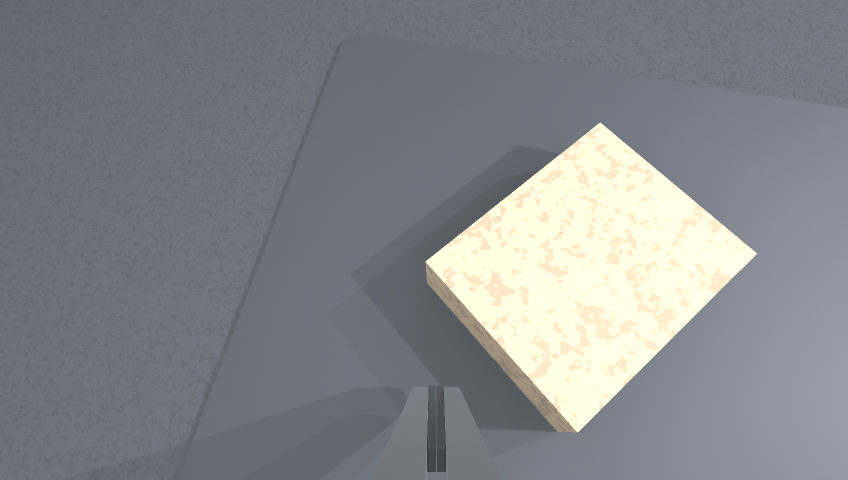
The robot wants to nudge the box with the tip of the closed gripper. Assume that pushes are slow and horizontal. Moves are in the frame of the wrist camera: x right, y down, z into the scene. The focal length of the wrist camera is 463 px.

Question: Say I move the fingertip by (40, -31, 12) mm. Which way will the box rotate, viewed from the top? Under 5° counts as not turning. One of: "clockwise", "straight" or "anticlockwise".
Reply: straight
